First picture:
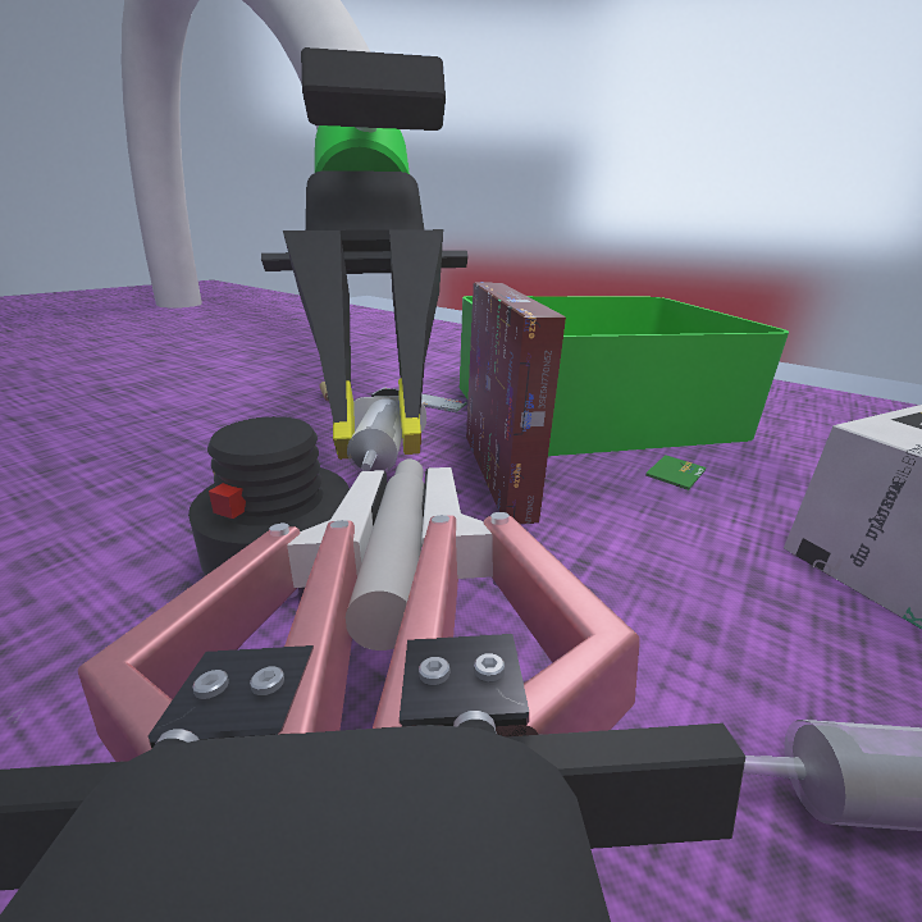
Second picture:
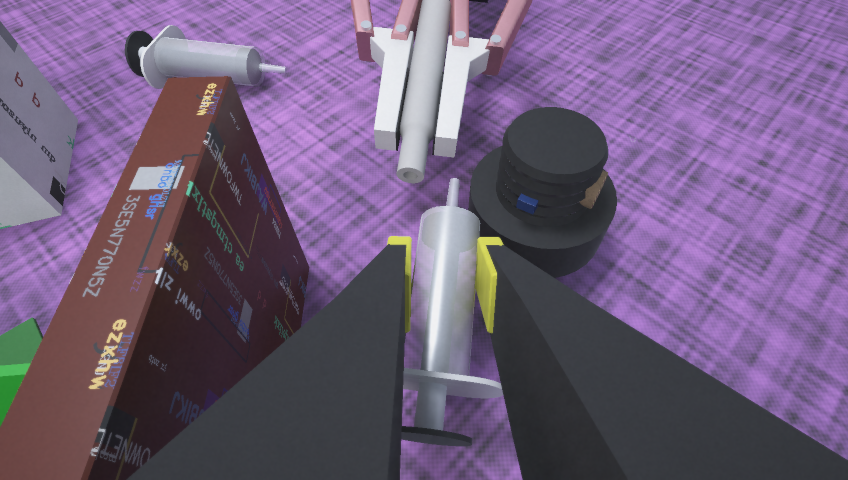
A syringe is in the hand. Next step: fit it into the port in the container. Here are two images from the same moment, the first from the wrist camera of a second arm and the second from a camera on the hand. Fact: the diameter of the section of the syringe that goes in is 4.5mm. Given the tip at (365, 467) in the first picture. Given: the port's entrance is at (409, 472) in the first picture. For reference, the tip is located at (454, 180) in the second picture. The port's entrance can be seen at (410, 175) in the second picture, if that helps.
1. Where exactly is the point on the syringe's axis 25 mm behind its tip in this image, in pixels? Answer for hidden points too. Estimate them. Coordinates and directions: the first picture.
(374, 447)
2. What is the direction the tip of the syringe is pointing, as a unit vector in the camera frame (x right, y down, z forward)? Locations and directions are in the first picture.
[0.04, 0.33, -0.94]
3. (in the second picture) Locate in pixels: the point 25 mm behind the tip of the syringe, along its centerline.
(448, 239)
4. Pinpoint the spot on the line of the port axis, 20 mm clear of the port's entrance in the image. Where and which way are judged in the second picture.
(403, 221)
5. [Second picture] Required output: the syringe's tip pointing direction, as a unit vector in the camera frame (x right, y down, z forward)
[0.12, -0.87, 0.47]
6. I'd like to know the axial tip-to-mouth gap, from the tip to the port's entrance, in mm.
1.4
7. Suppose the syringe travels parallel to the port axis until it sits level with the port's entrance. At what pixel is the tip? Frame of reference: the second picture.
(455, 177)
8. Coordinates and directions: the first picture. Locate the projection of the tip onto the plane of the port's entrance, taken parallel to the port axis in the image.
(365, 468)
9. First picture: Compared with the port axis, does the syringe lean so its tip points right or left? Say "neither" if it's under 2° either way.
neither
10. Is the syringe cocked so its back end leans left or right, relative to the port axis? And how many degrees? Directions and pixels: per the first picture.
1° left
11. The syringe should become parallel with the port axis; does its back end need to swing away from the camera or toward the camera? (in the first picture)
away
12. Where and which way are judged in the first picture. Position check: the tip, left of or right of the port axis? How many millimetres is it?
16.5 mm left
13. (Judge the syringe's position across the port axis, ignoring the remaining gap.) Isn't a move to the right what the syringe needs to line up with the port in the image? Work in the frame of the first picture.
Yes
